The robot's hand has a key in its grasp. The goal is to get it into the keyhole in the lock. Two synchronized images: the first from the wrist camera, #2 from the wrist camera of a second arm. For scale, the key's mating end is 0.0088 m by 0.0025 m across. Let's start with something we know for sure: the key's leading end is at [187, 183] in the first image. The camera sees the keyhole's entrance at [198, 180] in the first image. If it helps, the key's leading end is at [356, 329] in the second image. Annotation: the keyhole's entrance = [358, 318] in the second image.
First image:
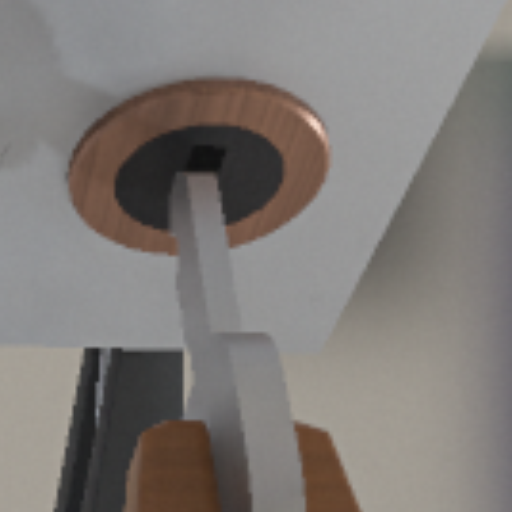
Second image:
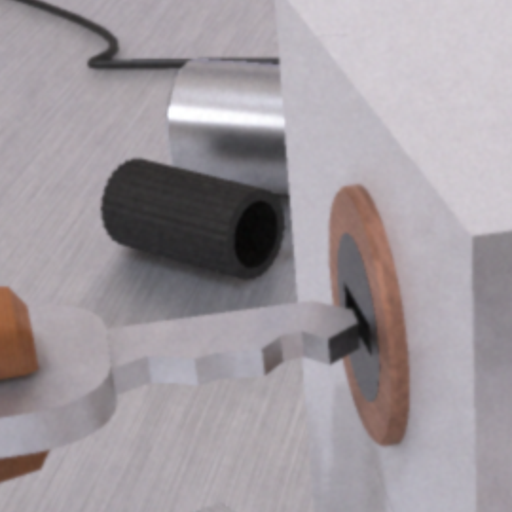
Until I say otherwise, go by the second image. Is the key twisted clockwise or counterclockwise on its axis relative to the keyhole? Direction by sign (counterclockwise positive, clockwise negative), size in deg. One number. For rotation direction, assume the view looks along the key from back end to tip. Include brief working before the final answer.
Across its tip, its midline runs from [354, 316] to [357, 342]
Matched to the keyhole, that would run from [354, 316] to [357, 341]
So it's rolled about 1° counterclockwise
Answer: 1

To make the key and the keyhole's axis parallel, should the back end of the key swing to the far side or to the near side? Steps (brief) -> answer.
If it were straight, the key would be seen about 79° from end-on
It's seen about 83° from end-on
Its back end leans 83 - 79 = 4° to the far side, so its tip points to the near side
Answer: near side

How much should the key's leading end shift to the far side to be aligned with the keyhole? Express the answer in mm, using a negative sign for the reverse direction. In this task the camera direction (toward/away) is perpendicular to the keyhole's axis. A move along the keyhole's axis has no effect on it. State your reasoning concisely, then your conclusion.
The second image: tip at [356, 329], keyhole at [358, 318]
The first image: tip at [187, 183], keyhole at [198, 180]
Let g be the gap along the axis, d the offset away from the second image's camera, and s the offset downward in the second image
s ≈ 0.9 mm
In the second image it looks 0.3 mm out along the axis: 0.98 g + 0.19 d = 0.3
In the first image it looks 0.1 mm out along the axis: 0.78 g - 0.62 d + 0.1 s = 0.1
Solving: g = 0.2 mm, d = 0.3 mm
Answer: -0.3
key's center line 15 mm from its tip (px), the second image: [182, 353]
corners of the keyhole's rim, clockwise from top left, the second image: [344, 280], [370, 325], [372, 357], [346, 311]
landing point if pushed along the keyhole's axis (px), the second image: [358, 328]
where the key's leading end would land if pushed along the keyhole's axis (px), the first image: [187, 181]
